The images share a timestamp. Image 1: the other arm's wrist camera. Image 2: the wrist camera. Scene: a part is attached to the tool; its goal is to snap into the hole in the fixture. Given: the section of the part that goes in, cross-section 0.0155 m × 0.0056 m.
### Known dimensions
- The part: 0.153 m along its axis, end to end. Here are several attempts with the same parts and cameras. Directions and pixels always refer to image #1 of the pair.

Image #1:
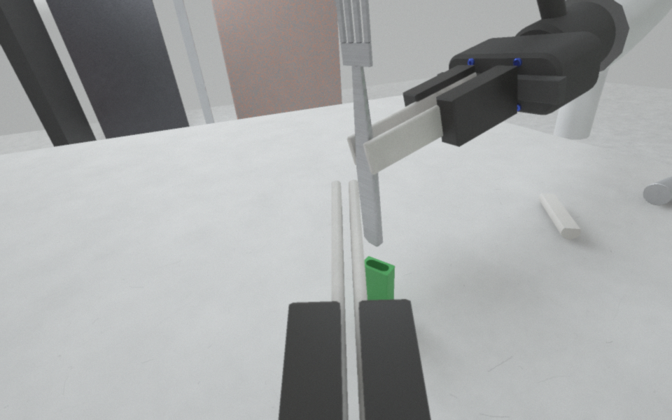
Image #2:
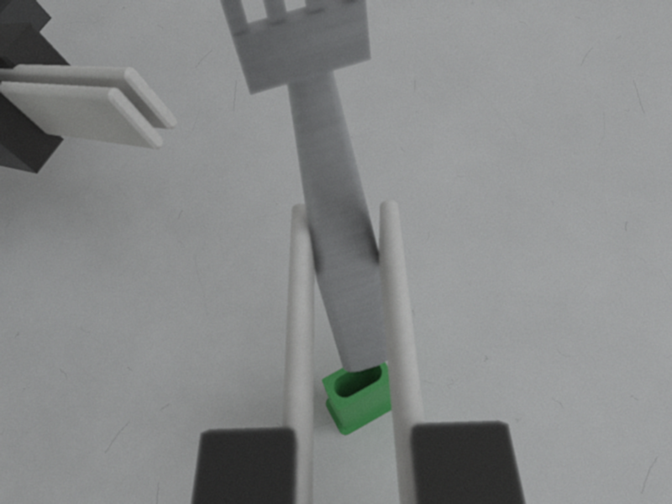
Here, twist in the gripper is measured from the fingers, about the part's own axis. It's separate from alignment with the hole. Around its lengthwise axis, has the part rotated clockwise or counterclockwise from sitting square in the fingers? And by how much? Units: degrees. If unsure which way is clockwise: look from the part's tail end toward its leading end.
counterclockwise, 14 degrees

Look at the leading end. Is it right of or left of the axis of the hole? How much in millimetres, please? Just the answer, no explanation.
left, 2 mm

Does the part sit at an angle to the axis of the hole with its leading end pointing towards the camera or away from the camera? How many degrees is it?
away, 5 degrees
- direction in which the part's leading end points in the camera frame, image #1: [0.14, 0.82, 0.56]

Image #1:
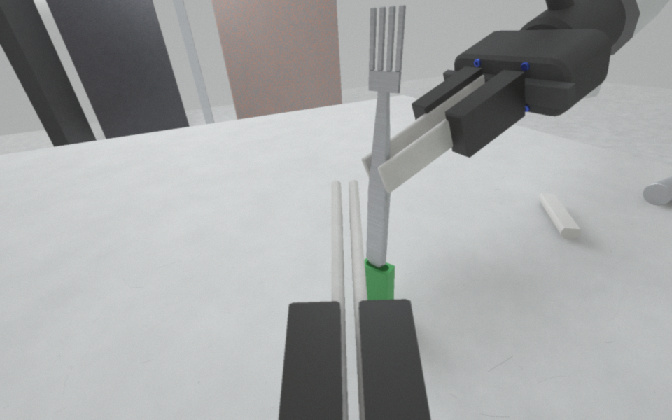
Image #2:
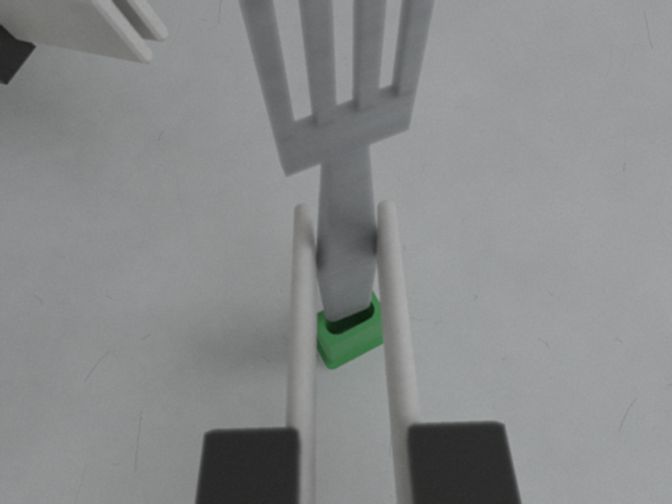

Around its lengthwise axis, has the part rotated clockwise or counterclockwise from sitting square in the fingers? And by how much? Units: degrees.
counterclockwise, 20 degrees

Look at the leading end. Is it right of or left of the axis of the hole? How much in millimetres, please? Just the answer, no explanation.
left, 1 mm

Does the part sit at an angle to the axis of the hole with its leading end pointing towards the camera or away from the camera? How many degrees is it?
towards, 1 degree
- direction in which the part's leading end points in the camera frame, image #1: [0.02, 0.87, 0.48]
